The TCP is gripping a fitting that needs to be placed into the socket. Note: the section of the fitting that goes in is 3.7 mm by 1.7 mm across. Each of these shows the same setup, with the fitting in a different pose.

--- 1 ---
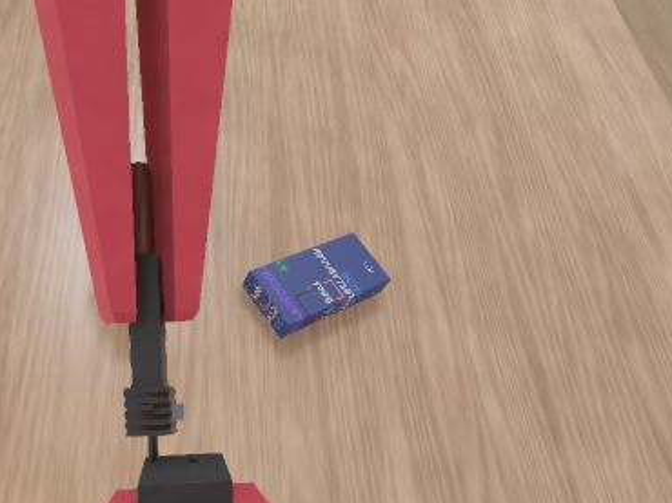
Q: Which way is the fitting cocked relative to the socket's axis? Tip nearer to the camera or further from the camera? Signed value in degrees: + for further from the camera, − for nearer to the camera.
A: -5.9

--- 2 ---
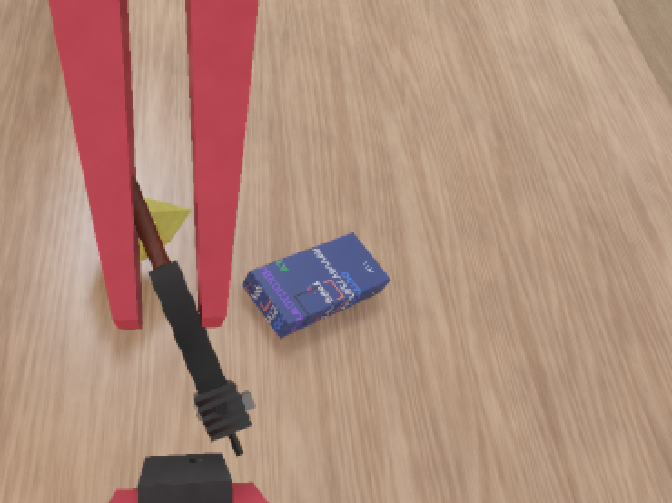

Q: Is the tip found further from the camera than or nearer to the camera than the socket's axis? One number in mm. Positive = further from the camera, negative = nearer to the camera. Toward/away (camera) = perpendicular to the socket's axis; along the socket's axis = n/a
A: 2.6

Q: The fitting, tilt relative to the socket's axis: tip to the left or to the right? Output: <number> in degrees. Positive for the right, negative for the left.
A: 20.4

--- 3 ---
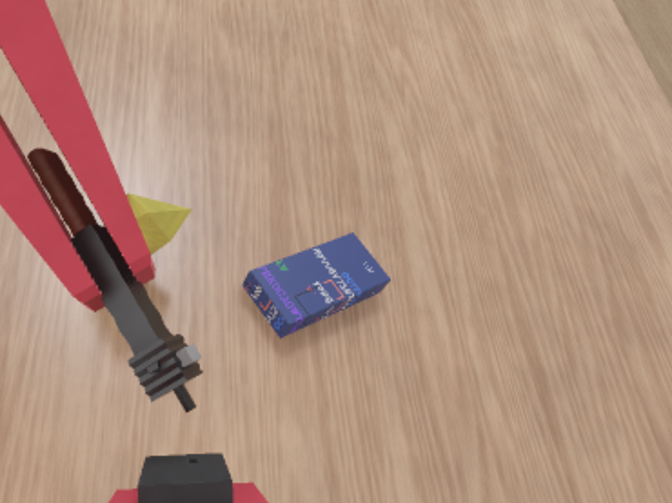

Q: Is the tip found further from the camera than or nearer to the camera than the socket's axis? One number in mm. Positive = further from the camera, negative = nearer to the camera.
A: 1.3

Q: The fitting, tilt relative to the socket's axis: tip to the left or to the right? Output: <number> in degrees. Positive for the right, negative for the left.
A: 27.9

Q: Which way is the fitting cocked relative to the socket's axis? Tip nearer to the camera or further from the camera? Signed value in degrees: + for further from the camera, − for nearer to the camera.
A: -5.7

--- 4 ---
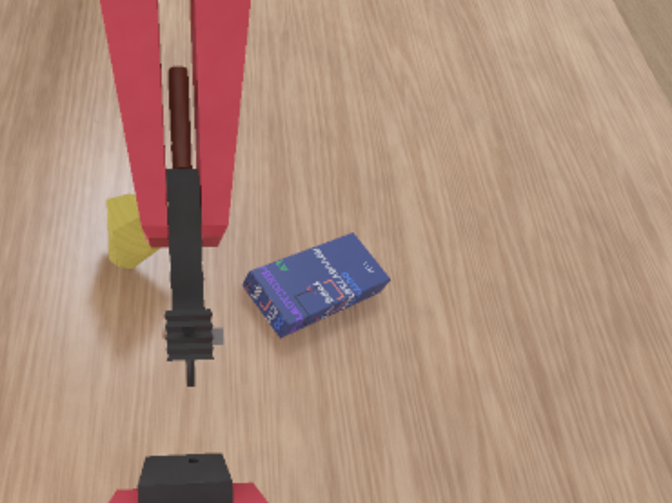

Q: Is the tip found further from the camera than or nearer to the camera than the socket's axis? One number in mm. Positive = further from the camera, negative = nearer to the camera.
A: 0.0

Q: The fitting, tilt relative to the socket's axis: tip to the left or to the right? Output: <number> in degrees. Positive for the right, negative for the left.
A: 0.0

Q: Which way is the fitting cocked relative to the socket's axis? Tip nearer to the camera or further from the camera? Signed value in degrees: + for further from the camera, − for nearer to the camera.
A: 0.0

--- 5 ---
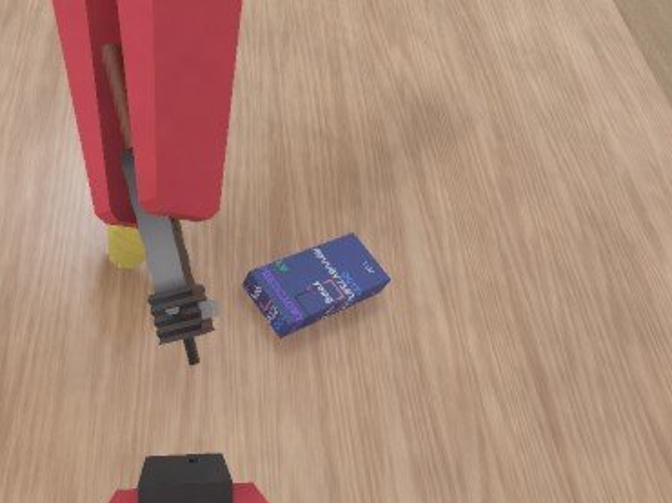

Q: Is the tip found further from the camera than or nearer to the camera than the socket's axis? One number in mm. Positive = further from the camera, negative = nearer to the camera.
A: -0.5

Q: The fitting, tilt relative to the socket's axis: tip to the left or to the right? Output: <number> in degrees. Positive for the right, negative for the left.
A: 12.0

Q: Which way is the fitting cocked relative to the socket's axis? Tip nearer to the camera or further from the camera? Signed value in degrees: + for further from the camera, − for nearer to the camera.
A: 1.5

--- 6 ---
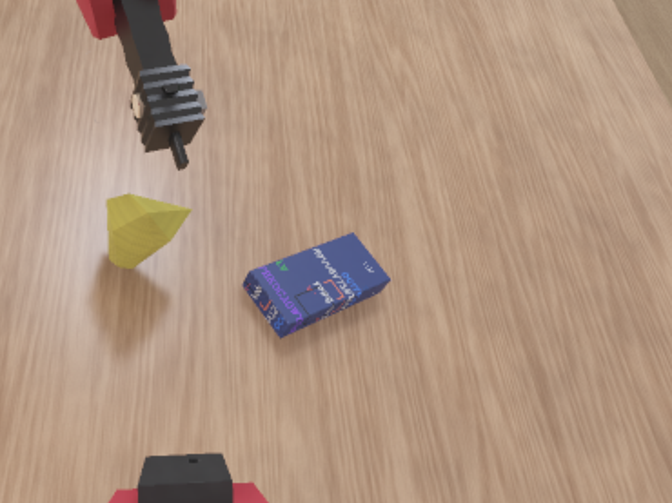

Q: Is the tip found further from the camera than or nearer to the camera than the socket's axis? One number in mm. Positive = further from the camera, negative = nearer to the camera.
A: -7.0

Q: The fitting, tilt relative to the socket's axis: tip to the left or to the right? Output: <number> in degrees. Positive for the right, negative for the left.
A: 15.4

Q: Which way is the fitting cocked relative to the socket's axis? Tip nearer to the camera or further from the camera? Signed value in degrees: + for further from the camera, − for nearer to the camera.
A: -2.2

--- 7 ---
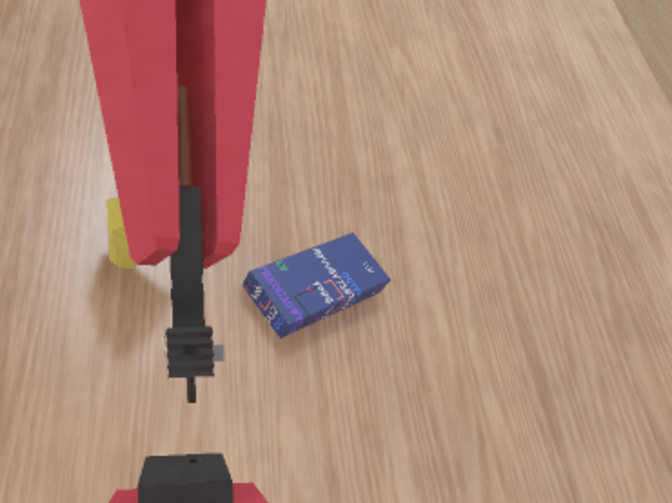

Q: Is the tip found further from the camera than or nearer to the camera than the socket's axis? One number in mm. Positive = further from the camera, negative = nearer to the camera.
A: -0.1

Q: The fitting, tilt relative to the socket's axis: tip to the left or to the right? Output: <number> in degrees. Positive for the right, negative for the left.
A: 0.0

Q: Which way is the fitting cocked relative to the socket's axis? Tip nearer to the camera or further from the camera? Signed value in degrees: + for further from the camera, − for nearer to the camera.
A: -0.4

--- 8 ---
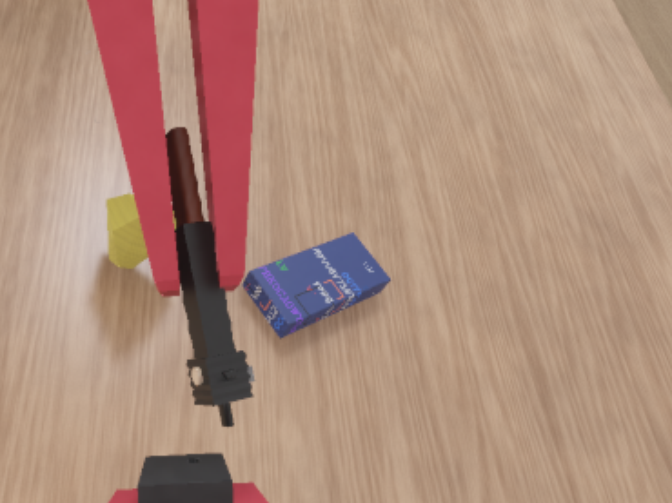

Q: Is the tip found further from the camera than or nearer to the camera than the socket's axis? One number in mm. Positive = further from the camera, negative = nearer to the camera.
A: 3.3

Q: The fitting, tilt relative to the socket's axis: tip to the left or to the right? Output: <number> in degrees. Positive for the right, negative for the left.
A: 8.6

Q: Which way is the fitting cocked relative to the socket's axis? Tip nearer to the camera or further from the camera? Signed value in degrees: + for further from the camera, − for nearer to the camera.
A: 0.3
